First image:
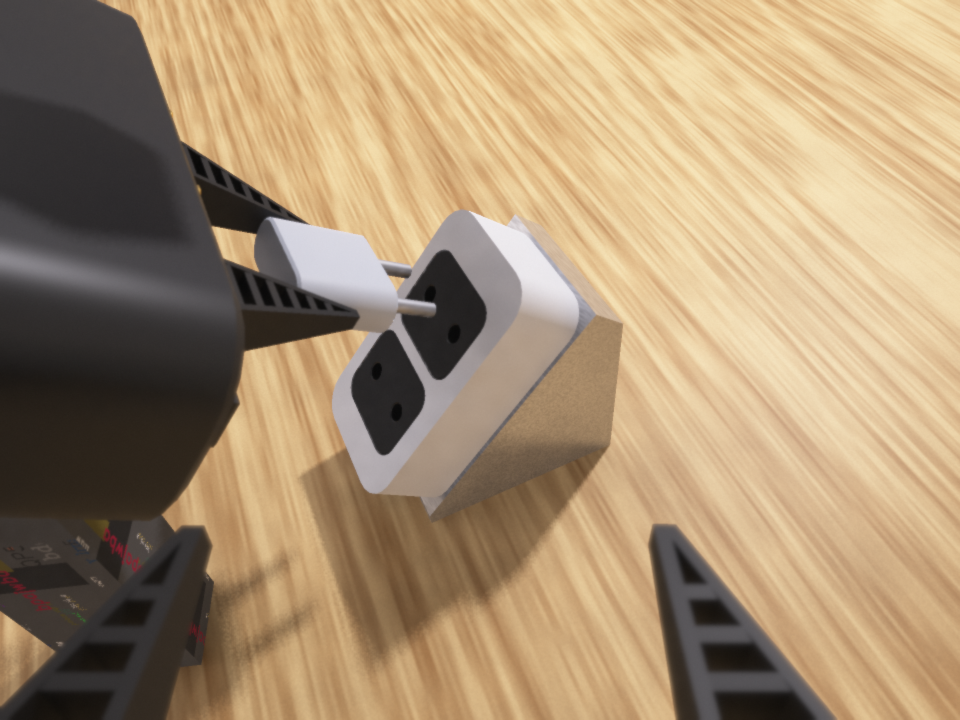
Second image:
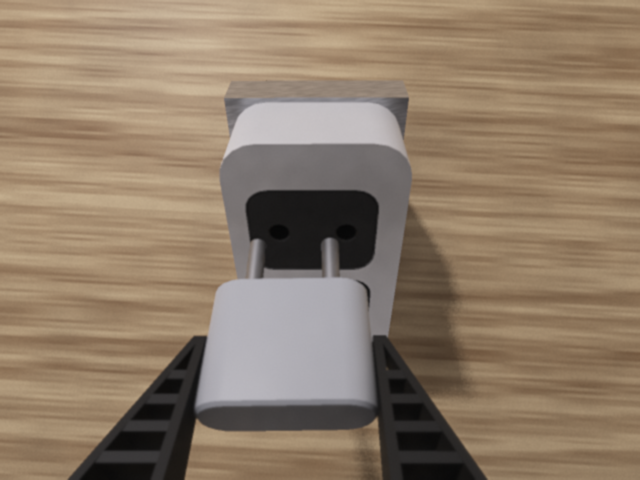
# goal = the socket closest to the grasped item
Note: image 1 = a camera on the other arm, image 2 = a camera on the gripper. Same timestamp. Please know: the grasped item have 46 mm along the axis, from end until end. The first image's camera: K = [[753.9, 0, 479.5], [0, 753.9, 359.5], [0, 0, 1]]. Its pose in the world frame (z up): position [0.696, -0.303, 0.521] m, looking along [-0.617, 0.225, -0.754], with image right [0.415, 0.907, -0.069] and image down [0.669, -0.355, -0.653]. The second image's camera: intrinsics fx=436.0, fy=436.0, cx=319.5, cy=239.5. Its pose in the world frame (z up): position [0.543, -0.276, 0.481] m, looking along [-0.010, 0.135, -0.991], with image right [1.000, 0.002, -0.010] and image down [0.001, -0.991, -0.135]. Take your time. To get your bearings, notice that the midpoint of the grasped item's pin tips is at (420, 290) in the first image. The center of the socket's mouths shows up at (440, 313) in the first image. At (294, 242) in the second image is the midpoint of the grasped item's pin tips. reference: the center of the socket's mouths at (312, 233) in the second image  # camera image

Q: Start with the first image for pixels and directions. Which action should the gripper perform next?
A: Tilt the grasped item's rear end 6.4° up in the image and 2.6° toward the camera, pivoting on its tip. Move the grasped item 4.9 mm down in the image and 2.6 mm toward the camera. Then push it straight in.
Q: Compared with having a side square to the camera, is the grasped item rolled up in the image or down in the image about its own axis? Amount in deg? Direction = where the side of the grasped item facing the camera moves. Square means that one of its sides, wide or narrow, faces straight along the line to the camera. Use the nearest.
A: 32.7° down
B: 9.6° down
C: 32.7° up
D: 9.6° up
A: A
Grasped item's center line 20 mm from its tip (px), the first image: (362, 281)
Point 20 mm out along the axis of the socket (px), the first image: (387, 298)
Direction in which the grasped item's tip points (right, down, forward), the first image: [0.78, 0.07, 0.63]
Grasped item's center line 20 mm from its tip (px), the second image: (291, 305)
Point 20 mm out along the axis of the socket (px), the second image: (311, 284)
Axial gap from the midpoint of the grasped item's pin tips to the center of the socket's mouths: 7.7 mm
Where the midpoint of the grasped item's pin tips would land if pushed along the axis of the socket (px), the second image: (295, 224)
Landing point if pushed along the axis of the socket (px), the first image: (440, 296)
